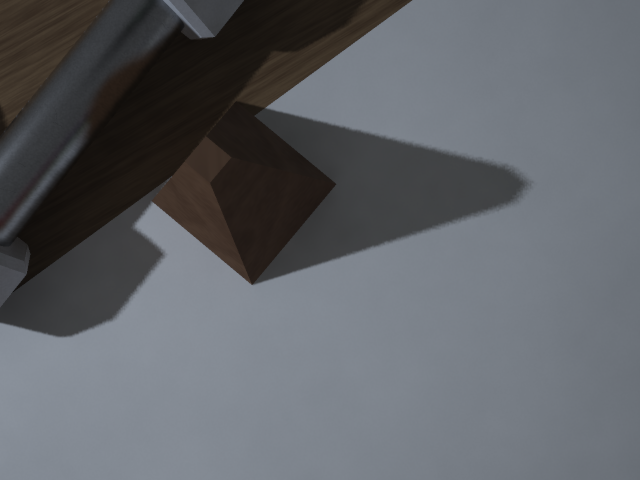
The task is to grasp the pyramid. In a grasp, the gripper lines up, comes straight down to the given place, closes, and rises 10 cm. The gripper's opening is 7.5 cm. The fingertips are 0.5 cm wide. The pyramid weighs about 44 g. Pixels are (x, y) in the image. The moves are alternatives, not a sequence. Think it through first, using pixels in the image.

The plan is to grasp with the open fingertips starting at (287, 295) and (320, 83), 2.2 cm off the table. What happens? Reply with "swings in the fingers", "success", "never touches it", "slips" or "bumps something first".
Way in: clear.
The fingers overlap it by 1.0 cm from their tips.
They meet a corner or a slope.
That's too steep for friction to hold.
Answer: slips

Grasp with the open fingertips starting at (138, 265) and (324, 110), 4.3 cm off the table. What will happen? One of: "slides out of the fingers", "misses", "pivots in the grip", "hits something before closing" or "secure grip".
Way in: clear.
The fingers overlap it by 2.7 cm from their tips.
Width at the pads: 2.5 cm
Once gripped, the pads press on it about 20° from head-on.
Weight: about 44 g
Center of mass: (236, 185), 0.5 cm horizontally from the middle of where it's gripped
The pads can hold that.
Answer: secure grip

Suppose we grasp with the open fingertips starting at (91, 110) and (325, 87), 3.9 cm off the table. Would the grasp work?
Way in: clear.
Between the pads: nothing. They close 0.4 cm to the side of it.
Answer: No.
